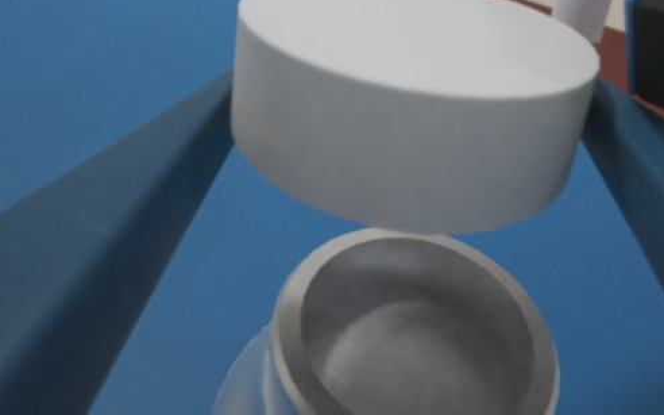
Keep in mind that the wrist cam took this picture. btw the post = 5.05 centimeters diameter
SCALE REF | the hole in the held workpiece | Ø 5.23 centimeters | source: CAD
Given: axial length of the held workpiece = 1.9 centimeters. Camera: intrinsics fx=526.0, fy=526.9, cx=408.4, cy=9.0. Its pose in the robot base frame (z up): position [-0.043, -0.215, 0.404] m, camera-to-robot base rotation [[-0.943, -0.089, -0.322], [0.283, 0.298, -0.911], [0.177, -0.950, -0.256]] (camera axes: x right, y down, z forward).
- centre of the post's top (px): (418, 318)
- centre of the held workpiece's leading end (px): (403, 120)
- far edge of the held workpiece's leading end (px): (421, 62)
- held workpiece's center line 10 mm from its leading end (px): (412, 67)
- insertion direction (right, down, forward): [-0.18, 0.95, 0.26]
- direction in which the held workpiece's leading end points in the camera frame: [-0.15, 0.95, 0.28]
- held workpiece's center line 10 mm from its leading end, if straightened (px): (413, 67)

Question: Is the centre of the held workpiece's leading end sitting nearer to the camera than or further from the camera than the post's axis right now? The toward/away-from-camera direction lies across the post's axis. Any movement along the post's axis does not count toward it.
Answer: further

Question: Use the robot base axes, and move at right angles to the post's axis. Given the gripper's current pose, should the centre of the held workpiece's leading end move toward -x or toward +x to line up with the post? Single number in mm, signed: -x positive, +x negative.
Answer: 6.6

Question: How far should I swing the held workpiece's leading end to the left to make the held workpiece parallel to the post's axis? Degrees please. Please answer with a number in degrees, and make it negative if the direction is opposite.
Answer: 1

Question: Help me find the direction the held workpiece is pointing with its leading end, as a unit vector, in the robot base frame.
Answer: [-0.03, -0.01, -1.00]

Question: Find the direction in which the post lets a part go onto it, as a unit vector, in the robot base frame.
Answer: [0.00, 0.00, -1.00]

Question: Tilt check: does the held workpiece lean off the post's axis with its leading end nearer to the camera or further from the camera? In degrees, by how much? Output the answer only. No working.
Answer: 1° further

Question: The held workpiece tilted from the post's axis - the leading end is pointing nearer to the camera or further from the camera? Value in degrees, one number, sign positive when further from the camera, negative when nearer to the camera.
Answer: 1
